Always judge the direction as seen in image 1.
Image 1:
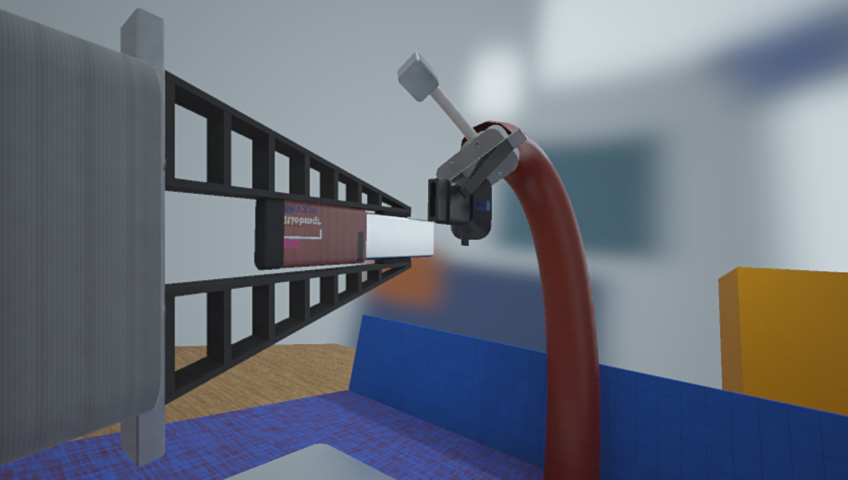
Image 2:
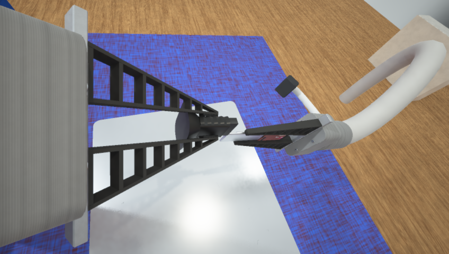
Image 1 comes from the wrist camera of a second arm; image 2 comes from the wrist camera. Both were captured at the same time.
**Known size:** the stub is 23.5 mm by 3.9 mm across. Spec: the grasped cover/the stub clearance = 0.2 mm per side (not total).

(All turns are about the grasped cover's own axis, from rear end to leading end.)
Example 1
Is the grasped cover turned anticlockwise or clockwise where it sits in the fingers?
Clockwise
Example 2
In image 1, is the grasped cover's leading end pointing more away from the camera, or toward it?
Toward
